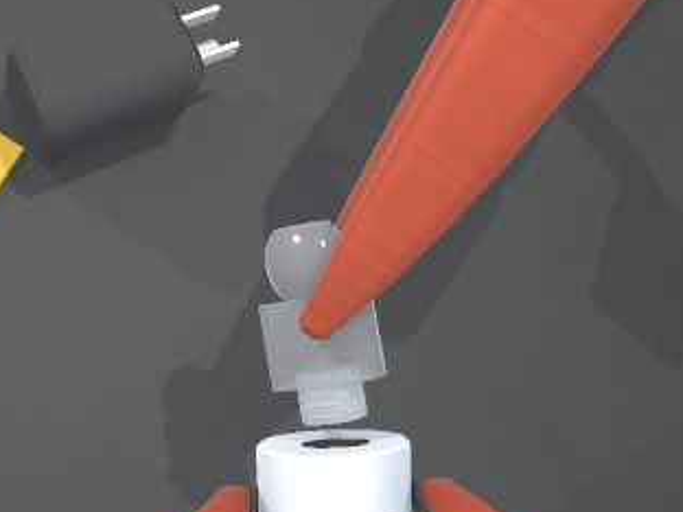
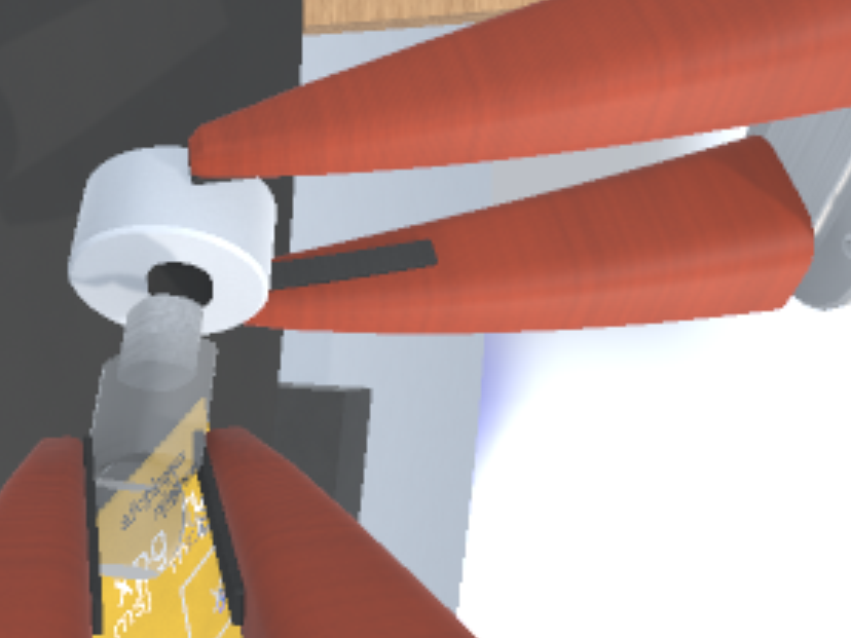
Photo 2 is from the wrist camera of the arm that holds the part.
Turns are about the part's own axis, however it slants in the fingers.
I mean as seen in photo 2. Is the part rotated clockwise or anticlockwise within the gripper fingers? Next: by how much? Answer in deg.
23 deg clockwise

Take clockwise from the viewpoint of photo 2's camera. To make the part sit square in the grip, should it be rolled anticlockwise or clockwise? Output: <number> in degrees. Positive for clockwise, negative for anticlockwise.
-23

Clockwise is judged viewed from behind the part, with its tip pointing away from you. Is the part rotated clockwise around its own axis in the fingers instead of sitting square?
yes
